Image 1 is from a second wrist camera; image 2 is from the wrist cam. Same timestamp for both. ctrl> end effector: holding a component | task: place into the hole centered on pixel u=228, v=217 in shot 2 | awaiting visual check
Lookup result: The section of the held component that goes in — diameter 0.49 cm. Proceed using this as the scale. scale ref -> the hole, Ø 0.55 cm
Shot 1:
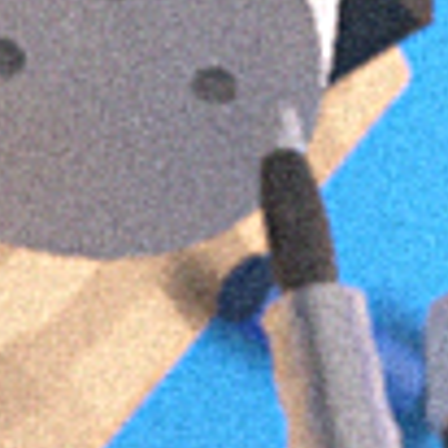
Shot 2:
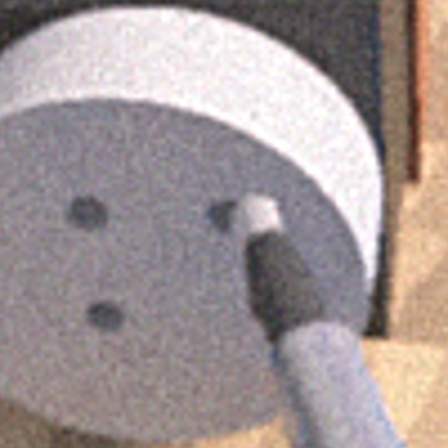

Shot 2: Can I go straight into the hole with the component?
No. Swing the component's tail end 21 deg to the left and 7 deg away from the viewer, pivoting on its tip. Move the component 2.7 mm to the left and 6.9 mm away from the viewer. Then slide it straight in.
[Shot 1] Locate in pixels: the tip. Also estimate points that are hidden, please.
(273, 116)
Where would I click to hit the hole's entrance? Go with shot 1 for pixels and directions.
(214, 86)
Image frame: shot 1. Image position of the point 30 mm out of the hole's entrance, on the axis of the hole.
(169, 256)
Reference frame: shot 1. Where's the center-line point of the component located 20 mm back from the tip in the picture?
(305, 267)
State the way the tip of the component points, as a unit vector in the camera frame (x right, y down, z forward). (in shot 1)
[-0.23, -0.74, 0.63]
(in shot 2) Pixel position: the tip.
(252, 212)
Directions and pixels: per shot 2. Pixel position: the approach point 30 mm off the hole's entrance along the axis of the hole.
(179, 407)
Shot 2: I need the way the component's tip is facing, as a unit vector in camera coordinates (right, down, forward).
[-0.37, -0.48, 0.80]
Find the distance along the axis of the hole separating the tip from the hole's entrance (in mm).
6.1 mm
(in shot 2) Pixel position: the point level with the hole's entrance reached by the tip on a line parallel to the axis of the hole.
(260, 179)
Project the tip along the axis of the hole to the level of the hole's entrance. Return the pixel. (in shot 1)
(278, 86)
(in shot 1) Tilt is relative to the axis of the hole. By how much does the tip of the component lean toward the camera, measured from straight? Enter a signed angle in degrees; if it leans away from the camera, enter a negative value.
14°
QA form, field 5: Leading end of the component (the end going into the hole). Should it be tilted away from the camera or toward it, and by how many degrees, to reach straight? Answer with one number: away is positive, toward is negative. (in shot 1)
14°
